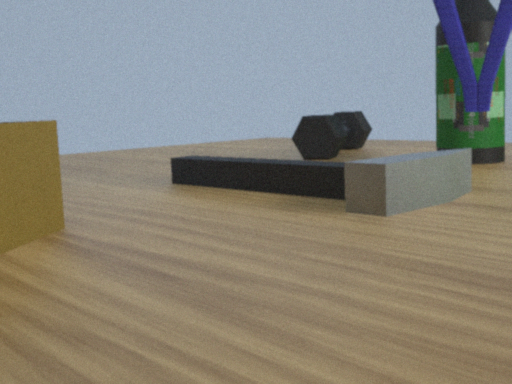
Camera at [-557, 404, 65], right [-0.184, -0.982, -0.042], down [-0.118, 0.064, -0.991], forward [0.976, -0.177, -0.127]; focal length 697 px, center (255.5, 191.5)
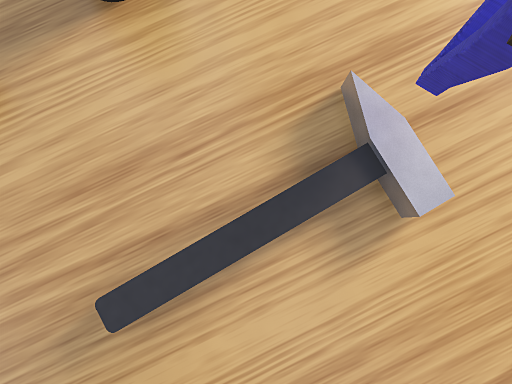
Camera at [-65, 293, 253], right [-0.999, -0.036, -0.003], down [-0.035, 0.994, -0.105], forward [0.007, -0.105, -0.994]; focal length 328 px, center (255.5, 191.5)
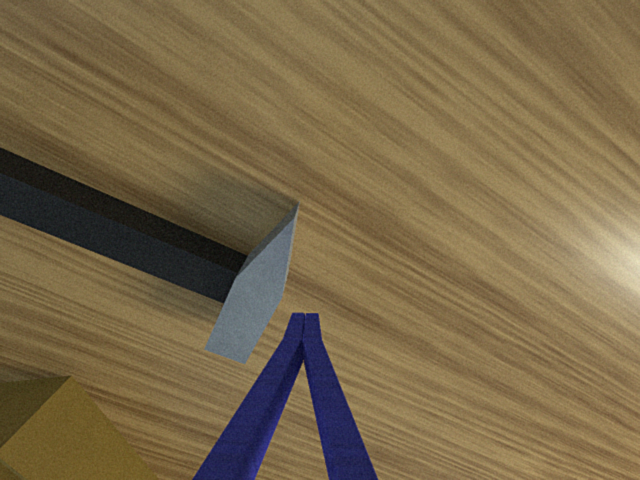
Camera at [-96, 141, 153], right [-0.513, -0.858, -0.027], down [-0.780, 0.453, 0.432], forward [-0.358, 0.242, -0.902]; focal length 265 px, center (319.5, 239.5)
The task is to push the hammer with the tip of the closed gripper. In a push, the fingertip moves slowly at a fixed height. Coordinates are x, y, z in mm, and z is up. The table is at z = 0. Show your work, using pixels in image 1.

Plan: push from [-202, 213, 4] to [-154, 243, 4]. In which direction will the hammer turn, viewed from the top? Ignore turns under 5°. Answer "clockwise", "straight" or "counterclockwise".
Center of mass: [392, 179]
Path: [479, 203] to [396, 196]
The line of the push goes through the center of mass.
That leaves almost no lever to turn it.
Answer: straight
